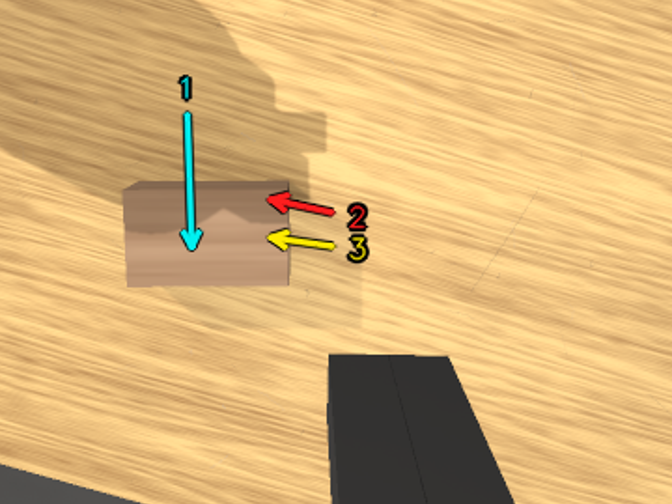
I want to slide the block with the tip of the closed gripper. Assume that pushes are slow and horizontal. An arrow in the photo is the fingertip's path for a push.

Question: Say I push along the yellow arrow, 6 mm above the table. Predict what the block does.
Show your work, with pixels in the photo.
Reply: The push goes from (332, 246) to (271, 237).
In the photo, it goes mostly left.
The center of mass is at (210, 232).
The push's line passes through the center of mass.
Pushing left, through the center of mass, slides it with almost no turn.
Answer: It slides along with almost no turn.
